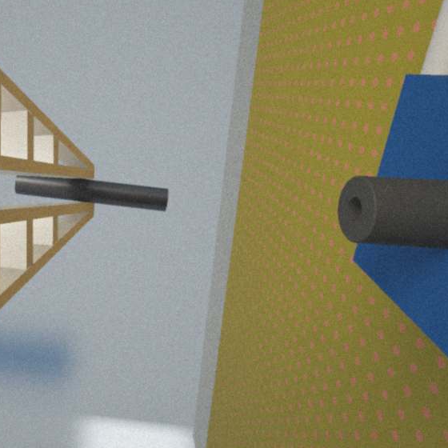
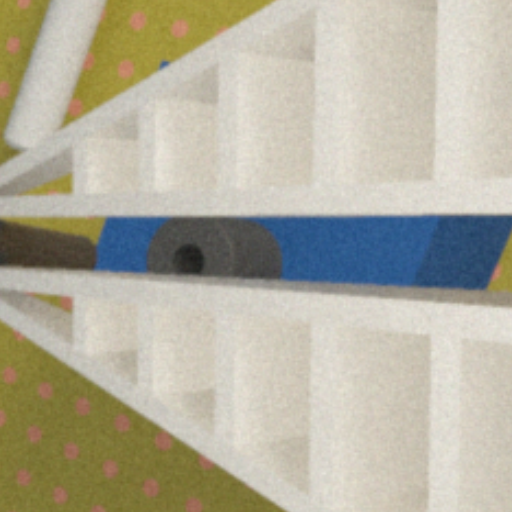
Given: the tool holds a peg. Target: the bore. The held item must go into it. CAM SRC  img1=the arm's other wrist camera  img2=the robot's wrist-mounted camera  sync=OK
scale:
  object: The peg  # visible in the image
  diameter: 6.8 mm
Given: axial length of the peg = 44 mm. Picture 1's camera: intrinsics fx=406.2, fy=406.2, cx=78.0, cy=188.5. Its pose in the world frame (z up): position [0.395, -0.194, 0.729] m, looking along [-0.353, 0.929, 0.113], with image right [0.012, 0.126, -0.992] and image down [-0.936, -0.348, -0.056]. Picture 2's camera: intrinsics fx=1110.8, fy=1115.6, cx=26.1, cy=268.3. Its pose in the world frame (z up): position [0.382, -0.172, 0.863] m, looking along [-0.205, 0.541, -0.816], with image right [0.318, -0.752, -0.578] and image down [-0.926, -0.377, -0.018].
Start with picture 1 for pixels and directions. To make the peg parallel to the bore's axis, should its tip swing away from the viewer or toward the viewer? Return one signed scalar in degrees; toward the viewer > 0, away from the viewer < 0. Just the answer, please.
2

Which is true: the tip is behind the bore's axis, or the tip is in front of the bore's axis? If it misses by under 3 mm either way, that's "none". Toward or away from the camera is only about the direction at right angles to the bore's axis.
in front

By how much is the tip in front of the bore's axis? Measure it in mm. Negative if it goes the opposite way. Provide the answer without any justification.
9.4

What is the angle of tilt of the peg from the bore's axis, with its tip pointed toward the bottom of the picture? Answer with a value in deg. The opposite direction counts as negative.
3

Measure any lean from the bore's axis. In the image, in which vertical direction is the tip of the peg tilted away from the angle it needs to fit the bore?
Down
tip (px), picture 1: (166, 200)
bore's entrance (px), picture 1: (354, 209)
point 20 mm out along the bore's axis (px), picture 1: (283, 205)
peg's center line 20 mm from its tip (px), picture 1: (97, 192)
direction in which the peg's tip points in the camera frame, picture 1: [0.99, 0.12, -0.08]
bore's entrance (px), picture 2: (188, 261)
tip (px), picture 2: (78, 257)
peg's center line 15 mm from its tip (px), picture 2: (26, 248)
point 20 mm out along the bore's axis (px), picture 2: (139, 259)
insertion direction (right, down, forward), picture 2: [0.58, 0.02, 0.82]
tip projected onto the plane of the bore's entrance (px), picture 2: (231, 264)
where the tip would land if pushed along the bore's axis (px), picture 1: (373, 212)

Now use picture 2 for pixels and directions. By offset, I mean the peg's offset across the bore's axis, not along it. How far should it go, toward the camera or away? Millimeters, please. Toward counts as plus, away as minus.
-9.4 mm
